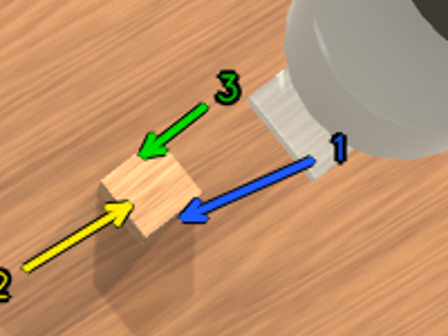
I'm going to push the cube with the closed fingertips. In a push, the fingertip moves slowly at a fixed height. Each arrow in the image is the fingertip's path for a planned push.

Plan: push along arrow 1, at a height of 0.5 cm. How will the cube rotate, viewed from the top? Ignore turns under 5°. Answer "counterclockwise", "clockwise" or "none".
clockwise
